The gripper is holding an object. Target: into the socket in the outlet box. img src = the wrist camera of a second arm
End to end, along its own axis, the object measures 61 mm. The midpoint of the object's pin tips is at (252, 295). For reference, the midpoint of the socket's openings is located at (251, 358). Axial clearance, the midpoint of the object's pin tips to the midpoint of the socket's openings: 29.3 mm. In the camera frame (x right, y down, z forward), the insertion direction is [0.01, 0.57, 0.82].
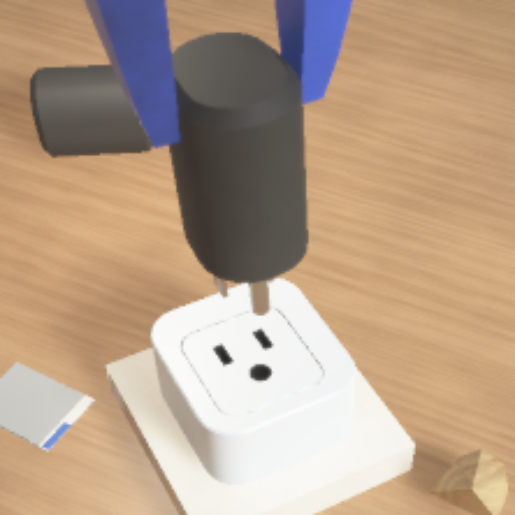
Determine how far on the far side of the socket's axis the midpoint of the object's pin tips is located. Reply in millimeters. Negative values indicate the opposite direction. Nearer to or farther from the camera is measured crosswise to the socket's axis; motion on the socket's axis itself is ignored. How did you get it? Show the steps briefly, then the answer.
Tip at (252, 295), socket at (251, 358)
Gap along the axis ≈ 29.3 mm
Pushed straight in, it lands at (256, 372)
Its miss has a component of 14.1 px nearer to the camera
Scale that way ≈ 2.67 px/mm
Offset = 14.1 / 2.67 = 5.3 mm
=> -5.3
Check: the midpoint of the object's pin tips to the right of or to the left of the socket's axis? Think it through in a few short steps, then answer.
Tip at (252, 295), socket at (251, 358)
Gap along the axis ≈ 29.3 mm
Pushed straight in, it lands at (256, 372)
Its miss has a component of 4.7 px to the right
Scale that way ≈ 3.55 px/mm
Offset = 4.7 / 3.55 = 1.3 mm
=> right
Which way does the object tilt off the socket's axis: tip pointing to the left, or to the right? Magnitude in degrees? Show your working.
Tip at (252, 295)
50 mm back along its center line: (232, 117)
If it were straight, that would be at (241, 119)
The difference has a component of 8.4 px to the left
At about 4.8 px/mm, that's 8.4 / 4.8 = 1.8 mm
Its top leans asin(1.8 / 50) = 2° that way, so its tip points to the right
=> right, 2°
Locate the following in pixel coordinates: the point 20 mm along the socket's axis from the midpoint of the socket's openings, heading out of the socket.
(247, 307)
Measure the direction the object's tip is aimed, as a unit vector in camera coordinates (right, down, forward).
[0.04, 0.58, 0.82]
